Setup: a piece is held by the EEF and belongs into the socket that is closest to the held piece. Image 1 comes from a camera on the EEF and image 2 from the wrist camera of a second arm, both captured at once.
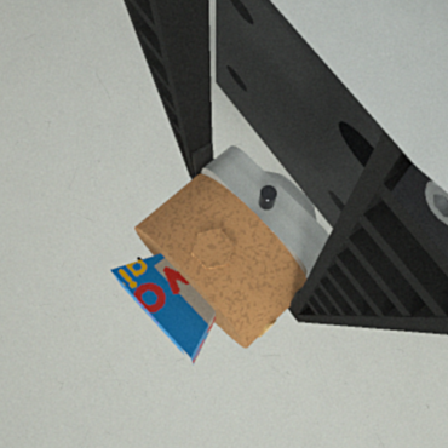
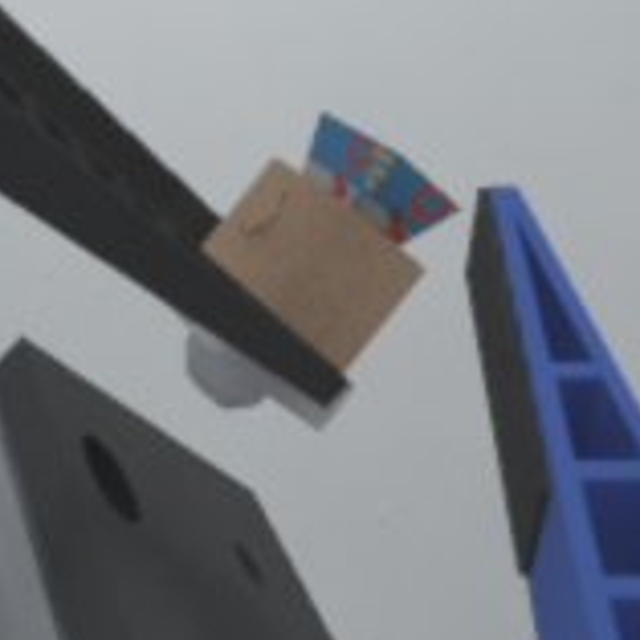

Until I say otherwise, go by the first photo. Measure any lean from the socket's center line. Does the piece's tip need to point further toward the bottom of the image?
Yes
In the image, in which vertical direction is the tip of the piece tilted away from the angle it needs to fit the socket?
Up
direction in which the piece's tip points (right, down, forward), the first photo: [0.71, -0.64, 0.28]
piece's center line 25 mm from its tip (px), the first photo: (231, 248)
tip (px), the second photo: (205, 390)
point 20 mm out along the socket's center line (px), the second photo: (184, 398)
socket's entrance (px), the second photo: (110, 477)
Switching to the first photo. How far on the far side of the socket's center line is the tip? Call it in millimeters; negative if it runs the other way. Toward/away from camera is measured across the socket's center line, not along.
0.7
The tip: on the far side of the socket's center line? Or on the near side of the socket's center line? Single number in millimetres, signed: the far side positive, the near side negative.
0.7
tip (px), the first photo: (295, 191)
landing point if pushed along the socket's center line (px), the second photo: (114, 486)
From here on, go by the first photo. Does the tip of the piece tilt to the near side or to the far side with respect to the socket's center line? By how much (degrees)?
2 deg to the far side
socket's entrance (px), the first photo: (367, 156)
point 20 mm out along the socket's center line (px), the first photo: (314, 192)
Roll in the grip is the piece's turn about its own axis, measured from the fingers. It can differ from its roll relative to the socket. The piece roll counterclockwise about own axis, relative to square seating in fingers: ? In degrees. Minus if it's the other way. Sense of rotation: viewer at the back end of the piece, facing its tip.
0
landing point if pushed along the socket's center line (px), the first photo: (360, 148)
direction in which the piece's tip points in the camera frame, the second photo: [-0.62, 0.78, 0.02]
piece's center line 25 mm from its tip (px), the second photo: (292, 280)
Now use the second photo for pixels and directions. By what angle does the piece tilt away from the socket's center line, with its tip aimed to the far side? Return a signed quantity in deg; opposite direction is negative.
-7
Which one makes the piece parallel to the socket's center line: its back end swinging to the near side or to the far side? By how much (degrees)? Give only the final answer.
7 deg to the near side
